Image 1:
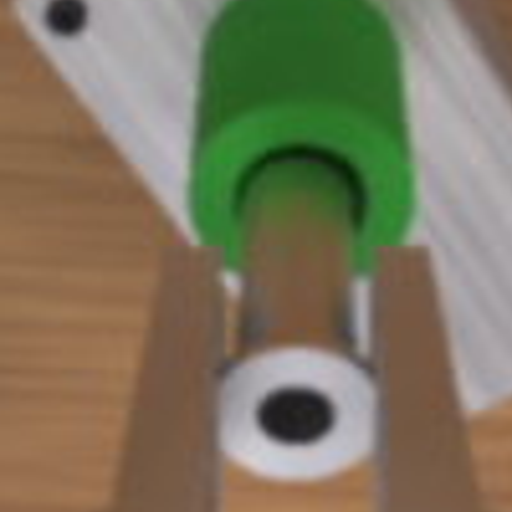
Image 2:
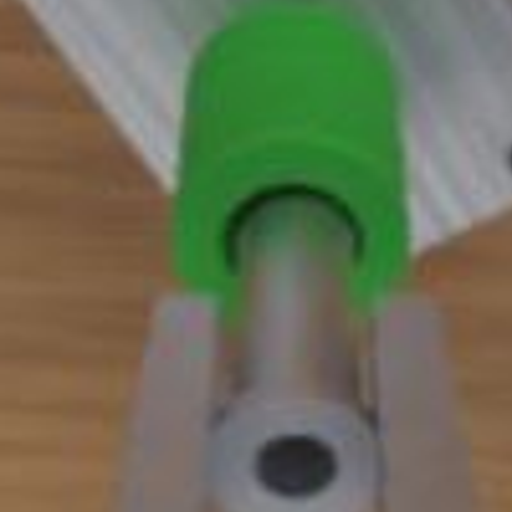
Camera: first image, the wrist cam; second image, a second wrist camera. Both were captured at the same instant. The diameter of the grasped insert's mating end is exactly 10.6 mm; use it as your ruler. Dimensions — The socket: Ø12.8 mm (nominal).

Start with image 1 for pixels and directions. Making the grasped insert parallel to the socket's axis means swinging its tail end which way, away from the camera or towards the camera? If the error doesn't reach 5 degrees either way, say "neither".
neither
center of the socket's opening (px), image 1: (301, 202)
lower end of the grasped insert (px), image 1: (296, 204)
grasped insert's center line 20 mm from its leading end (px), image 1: (296, 332)
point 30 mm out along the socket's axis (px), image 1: (301, 404)
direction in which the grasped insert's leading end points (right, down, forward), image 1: [0.00, -0.61, 0.79]
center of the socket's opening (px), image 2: (291, 245)
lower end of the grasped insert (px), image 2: (295, 245)
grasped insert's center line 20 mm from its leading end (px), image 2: (295, 379)
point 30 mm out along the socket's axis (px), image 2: (289, 457)
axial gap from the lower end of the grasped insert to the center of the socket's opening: 0.2 mm
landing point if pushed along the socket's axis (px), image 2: (295, 244)
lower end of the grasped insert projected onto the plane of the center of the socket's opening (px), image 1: (296, 203)
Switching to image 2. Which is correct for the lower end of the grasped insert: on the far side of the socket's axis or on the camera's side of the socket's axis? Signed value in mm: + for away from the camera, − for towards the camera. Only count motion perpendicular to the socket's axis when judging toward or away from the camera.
-0.1
